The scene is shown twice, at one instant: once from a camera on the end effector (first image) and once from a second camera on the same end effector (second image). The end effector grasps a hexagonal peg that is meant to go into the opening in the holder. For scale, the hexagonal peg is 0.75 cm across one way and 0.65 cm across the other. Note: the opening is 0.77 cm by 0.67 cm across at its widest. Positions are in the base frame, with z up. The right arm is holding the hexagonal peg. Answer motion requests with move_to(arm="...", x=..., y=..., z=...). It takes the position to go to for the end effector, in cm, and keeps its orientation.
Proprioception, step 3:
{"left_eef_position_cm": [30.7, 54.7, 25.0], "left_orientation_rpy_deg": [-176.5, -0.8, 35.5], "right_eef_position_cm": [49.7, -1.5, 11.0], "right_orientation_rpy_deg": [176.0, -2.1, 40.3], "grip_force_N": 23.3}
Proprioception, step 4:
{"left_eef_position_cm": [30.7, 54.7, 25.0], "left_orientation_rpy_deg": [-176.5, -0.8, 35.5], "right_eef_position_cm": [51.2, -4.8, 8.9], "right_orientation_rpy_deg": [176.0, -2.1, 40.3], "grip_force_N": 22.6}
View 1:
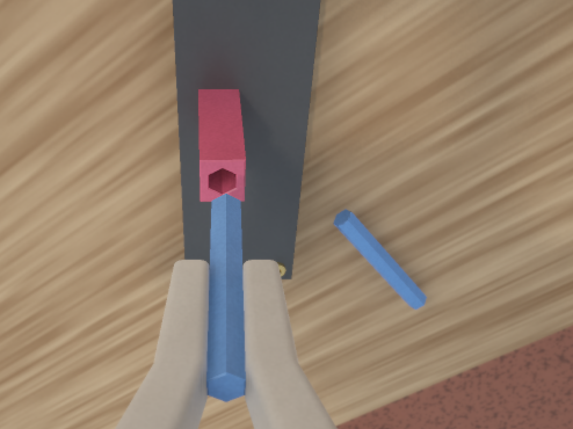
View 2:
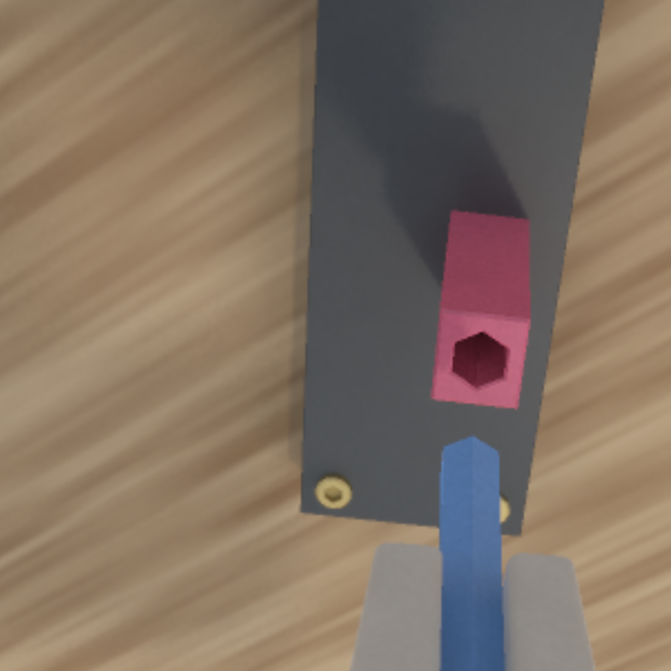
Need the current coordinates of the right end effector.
[51.2, -4.8, 8.9]

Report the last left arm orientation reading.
[-176.5, -0.8, 35.5]

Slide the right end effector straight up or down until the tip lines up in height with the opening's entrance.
move_to(arm="right", x=51.2, y=-4.8, z=7.3)

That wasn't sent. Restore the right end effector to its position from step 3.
move_to(arm="right", x=49.7, y=-1.5, z=11.0)
